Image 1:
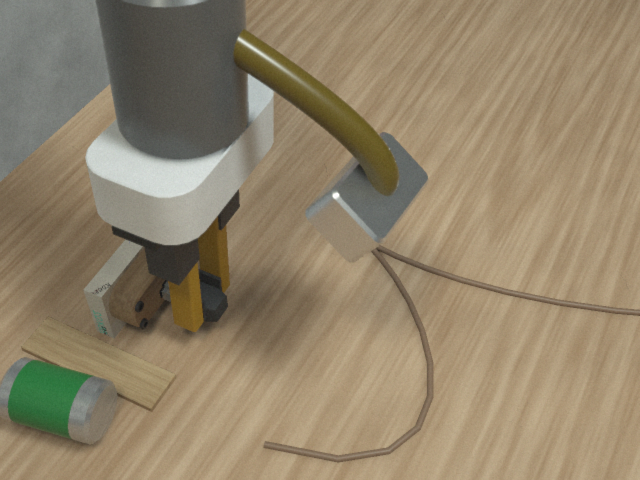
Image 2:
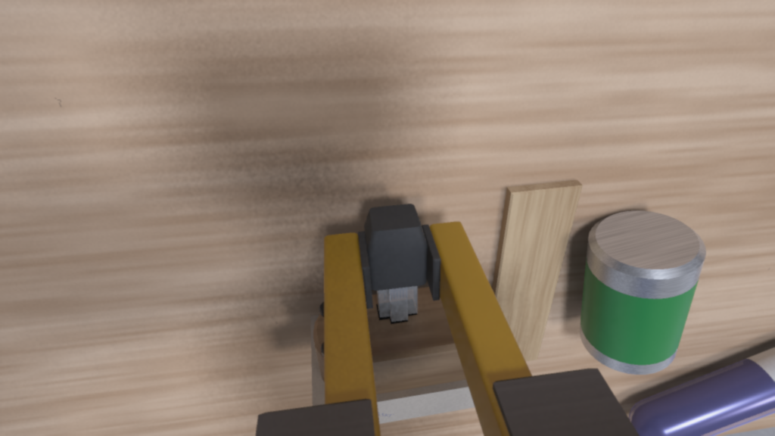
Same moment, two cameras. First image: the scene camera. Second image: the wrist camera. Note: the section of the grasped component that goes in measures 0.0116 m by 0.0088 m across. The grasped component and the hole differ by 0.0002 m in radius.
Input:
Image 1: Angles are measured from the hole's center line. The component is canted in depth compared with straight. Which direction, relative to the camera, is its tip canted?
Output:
Away from the camera
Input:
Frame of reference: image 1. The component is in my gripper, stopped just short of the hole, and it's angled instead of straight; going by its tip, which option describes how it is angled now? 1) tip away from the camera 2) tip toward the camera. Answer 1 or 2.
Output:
1
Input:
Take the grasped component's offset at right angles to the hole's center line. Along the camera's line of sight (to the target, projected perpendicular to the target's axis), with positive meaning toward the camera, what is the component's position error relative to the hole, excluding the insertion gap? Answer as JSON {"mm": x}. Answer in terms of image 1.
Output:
{"mm": 0.7}
